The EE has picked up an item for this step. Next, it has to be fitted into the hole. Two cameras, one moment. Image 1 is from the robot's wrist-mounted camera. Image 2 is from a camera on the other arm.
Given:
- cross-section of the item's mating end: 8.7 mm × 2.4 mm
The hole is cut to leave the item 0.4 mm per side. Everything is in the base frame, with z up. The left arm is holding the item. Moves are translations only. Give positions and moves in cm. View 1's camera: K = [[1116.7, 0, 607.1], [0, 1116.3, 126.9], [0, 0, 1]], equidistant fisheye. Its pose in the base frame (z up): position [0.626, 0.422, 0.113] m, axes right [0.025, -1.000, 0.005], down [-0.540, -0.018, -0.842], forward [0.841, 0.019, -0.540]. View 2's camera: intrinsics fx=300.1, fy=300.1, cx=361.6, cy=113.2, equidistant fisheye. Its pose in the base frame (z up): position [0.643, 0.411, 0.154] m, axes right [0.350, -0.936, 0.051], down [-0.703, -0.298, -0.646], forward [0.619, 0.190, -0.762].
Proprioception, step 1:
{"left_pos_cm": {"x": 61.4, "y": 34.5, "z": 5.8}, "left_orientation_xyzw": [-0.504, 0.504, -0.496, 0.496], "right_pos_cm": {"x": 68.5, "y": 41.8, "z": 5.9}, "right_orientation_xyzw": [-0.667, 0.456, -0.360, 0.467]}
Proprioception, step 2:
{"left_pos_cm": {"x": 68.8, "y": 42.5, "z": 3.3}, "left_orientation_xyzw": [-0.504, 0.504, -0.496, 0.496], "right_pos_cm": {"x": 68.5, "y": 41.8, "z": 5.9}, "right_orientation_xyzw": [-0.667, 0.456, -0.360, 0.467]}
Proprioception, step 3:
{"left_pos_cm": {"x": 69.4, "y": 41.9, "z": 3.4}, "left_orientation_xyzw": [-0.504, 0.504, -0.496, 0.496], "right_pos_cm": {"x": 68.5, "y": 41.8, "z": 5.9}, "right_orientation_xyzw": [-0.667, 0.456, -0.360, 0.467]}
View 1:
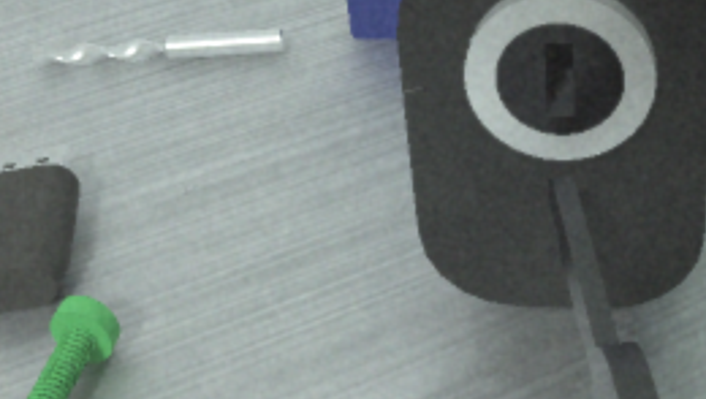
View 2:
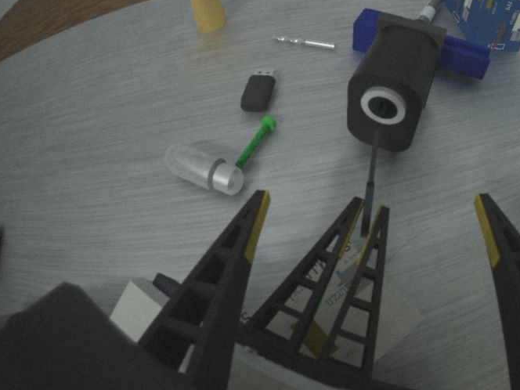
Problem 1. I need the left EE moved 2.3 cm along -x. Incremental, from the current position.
{"x": -2.3, "y": 0.0, "z": 0.0}
